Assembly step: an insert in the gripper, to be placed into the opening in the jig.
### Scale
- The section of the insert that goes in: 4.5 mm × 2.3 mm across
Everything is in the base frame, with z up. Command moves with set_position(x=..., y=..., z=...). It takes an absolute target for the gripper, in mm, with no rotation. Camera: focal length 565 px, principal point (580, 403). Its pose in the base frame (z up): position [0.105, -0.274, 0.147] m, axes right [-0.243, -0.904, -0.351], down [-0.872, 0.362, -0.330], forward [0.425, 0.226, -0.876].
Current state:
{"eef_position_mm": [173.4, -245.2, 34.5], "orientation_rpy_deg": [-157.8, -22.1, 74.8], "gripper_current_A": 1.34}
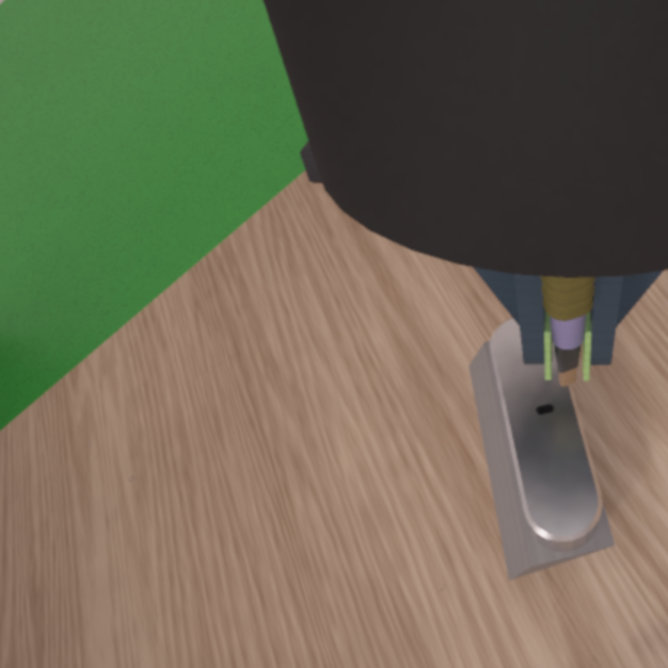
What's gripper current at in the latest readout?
1.34 A

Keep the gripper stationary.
set_position(x=173.4, y=-245.2, z=34.5)
